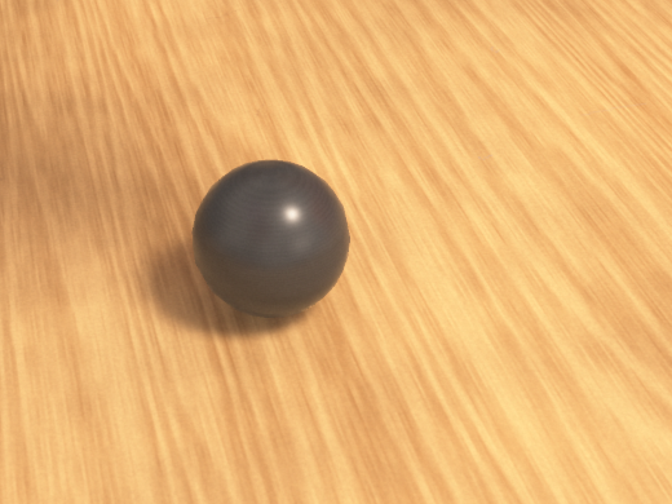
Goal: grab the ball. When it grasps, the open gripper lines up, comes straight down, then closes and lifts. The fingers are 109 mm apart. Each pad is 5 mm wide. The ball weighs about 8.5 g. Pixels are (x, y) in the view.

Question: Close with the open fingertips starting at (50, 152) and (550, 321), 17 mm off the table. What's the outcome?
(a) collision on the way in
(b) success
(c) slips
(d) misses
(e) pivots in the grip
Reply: b
